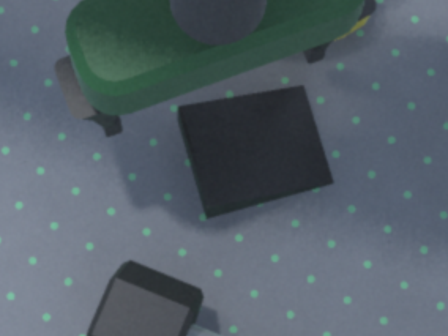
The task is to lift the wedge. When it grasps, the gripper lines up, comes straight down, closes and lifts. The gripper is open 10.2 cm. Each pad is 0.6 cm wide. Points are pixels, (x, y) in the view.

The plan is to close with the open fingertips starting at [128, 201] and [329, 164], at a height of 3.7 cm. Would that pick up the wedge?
No
